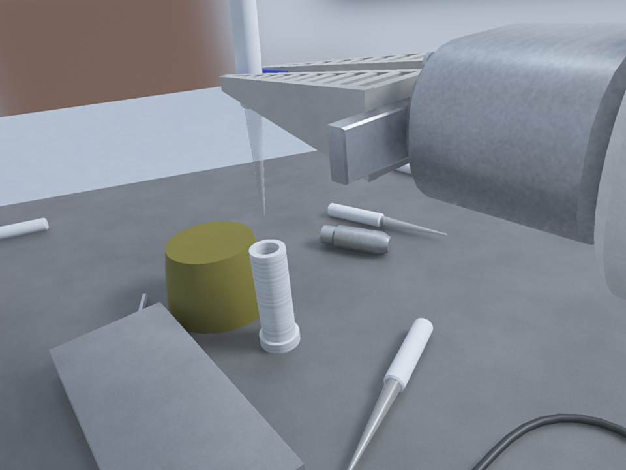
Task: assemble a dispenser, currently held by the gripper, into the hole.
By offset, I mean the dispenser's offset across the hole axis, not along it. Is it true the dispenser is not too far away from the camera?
Yes

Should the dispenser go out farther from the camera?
Yes

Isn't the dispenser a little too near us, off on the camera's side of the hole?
Yes

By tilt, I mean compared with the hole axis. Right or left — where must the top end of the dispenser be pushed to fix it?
It must be pushed to the left.

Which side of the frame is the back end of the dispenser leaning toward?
Right
